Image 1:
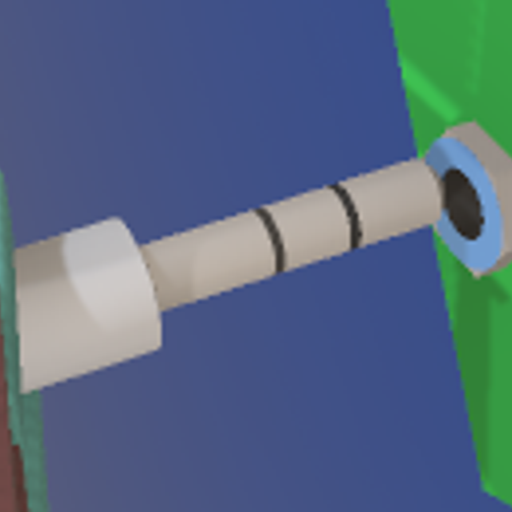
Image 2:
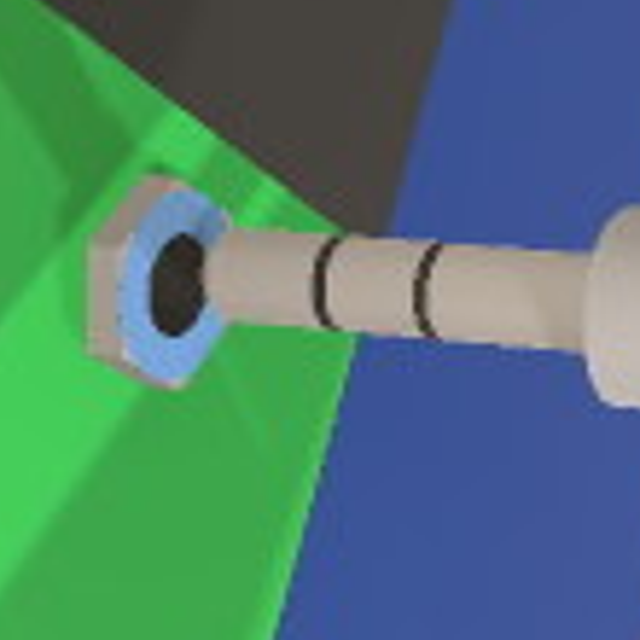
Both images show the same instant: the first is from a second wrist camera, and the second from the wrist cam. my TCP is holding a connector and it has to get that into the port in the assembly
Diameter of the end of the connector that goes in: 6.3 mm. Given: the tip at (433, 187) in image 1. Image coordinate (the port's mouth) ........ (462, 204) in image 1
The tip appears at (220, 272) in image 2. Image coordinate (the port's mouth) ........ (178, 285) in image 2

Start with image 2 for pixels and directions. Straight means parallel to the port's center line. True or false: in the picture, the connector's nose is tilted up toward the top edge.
False
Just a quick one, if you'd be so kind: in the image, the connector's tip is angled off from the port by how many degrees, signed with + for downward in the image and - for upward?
+2°
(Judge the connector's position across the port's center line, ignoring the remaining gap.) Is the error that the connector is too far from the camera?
Yes
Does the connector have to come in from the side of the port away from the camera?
Yes
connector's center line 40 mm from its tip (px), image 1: (32, 316)
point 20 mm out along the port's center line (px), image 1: (266, 267)
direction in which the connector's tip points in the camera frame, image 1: [0.95, -0.30, 0.10]
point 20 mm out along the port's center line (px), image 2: (442, 320)
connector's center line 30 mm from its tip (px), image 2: (625, 306)
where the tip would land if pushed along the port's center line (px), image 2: (199, 270)
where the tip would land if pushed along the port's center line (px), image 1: (448, 183)
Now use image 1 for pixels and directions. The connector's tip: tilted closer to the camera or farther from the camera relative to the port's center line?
closer
